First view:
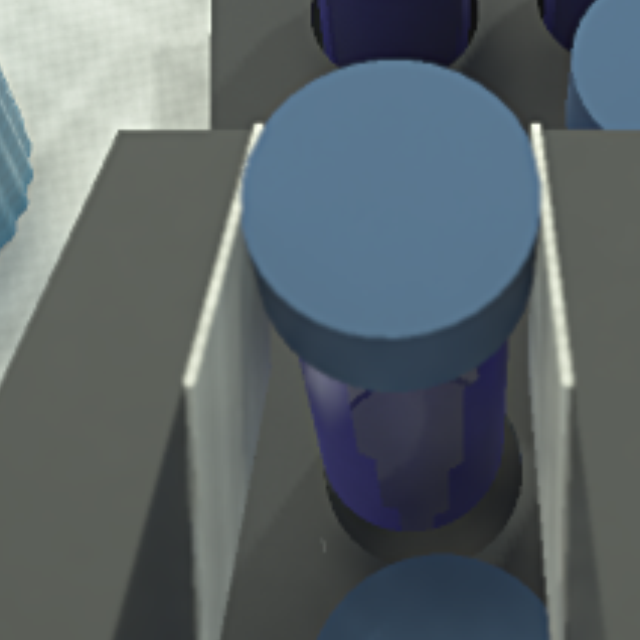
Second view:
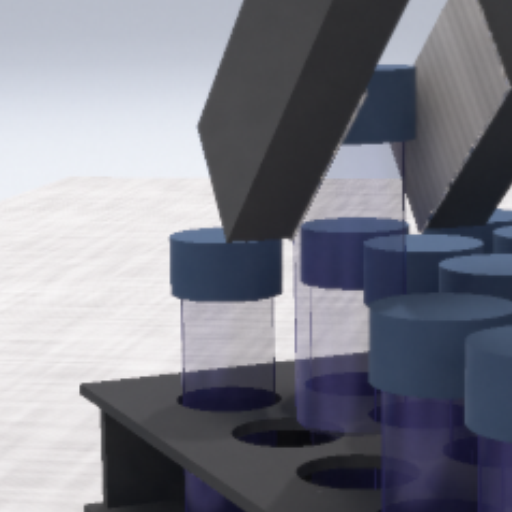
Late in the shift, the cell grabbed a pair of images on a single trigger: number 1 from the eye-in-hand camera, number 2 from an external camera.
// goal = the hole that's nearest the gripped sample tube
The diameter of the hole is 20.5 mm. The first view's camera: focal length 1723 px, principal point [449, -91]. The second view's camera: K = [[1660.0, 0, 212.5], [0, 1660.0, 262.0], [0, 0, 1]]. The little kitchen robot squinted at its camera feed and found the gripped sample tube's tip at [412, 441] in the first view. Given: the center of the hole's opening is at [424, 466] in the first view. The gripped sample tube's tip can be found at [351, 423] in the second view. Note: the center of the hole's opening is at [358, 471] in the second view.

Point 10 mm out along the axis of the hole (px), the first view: [422, 436]
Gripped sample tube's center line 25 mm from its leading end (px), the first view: [404, 353]
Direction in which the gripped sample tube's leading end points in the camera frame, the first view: [0.01, 0.56, 0.83]
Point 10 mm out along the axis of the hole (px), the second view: [357, 412]
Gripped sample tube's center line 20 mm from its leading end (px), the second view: [350, 303]
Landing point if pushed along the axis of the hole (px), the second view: [352, 472]
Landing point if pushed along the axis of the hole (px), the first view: [413, 465]
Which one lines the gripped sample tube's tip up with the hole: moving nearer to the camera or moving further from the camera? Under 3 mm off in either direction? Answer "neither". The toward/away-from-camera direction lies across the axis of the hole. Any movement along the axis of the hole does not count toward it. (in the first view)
neither
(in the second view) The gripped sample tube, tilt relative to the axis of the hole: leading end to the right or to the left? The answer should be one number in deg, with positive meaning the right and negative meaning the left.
0
